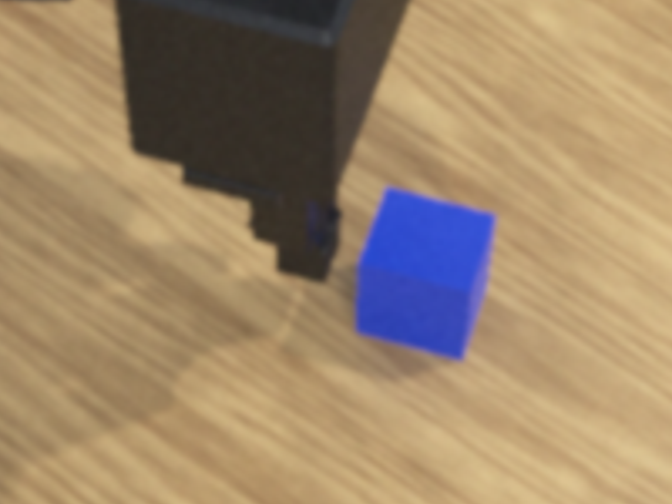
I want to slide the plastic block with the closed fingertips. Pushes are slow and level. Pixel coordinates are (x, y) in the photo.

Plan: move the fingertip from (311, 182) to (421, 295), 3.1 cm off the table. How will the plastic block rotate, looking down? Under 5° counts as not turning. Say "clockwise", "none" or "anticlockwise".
anticlockwise
